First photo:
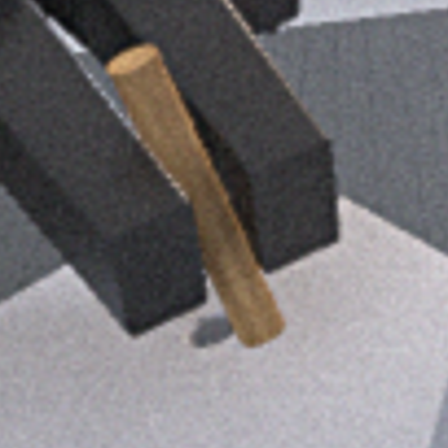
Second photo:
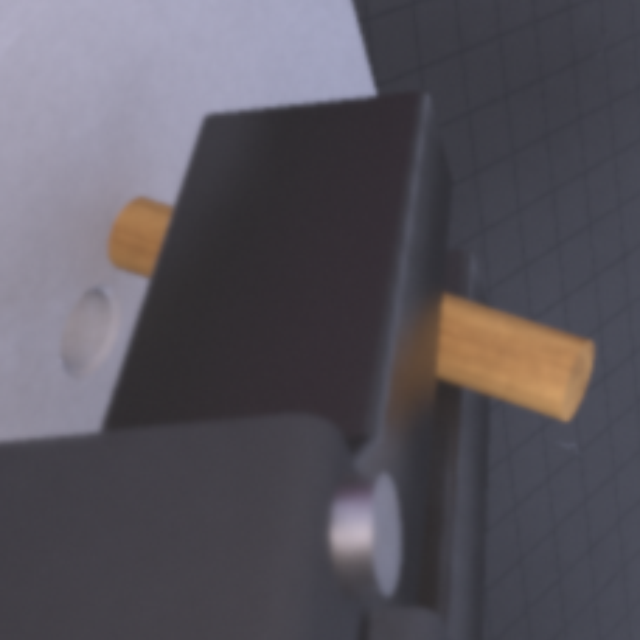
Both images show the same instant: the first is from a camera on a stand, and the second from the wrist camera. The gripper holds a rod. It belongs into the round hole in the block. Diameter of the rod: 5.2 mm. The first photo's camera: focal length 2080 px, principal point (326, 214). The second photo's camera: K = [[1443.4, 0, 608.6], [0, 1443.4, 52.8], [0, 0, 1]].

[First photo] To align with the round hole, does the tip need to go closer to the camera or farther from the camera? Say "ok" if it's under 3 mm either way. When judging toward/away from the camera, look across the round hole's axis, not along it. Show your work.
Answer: The first photo: tip at (262, 332), round hole at (211, 328)
The second photo: tip at (132, 232), round hole at (91, 331)
Let g be the gap along the axis, d the offset away from the first photo's camera, and s the offset to the right in the first photo
s ≈ 4.7 mm
In the first photo it looks -2.4 mm out along the axis: 0.86 g + 0.5 d - 0.01 s = -2.4
In the second photo it looks 0.3 mm out along the axis: 0.85 g - 0.36 d - 0.39 s = 0.3
Solving: g = 0.3 mm, d = -5.2 mm
Answer: Farther
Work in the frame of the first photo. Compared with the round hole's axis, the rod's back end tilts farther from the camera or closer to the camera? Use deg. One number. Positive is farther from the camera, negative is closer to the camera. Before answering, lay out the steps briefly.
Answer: If it were straight, the rod would be seen about 59° from end-on
It's seen about 61° from end-on
Its back end leans 61 - 59 = 2° farther from the camera, so its tip points closer to the camera
Answer: 2
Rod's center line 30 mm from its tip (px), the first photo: (145, 88)
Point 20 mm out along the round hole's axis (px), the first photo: (144, 172)
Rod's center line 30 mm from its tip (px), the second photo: (530, 364)
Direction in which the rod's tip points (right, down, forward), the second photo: [-0.93, -0.24, 0.28]
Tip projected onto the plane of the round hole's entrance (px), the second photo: (128, 231)
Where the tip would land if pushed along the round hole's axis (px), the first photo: (263, 334)
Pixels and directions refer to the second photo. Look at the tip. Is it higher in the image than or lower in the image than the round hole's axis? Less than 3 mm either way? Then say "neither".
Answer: Higher
